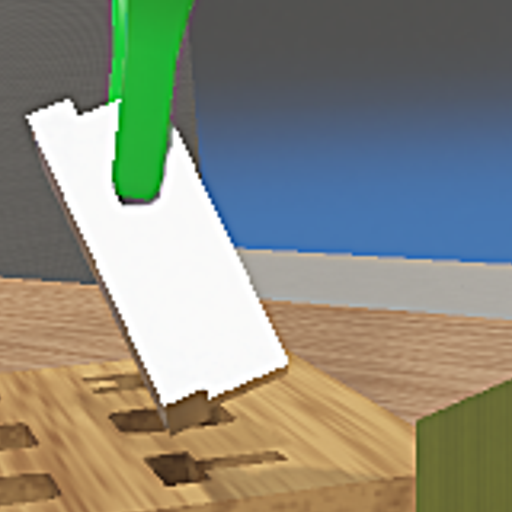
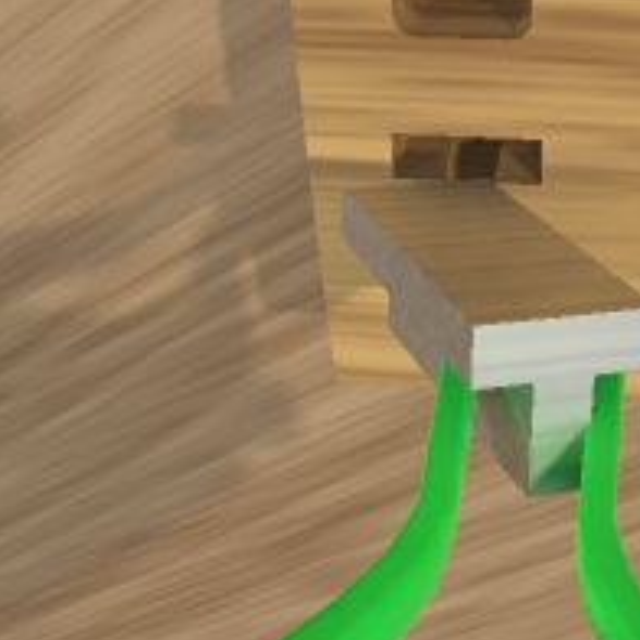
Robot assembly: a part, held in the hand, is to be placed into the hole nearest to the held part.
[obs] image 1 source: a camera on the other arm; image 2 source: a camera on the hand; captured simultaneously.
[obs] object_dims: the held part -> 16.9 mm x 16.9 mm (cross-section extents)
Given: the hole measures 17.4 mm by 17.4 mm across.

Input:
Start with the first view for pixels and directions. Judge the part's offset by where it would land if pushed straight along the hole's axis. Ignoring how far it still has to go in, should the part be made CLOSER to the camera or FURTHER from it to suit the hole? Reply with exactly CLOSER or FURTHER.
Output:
FURTHER
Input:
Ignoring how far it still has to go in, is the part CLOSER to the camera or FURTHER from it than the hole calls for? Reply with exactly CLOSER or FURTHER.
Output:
CLOSER
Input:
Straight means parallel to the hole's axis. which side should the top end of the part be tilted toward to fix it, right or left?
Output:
right
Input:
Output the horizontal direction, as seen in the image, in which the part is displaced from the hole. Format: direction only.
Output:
right
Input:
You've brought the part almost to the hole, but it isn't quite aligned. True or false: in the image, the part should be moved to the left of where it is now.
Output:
True
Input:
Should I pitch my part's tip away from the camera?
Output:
Yes.
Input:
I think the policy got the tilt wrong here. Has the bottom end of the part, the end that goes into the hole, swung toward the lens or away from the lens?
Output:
toward
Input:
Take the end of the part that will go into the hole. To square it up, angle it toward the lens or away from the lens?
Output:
Away from the lens
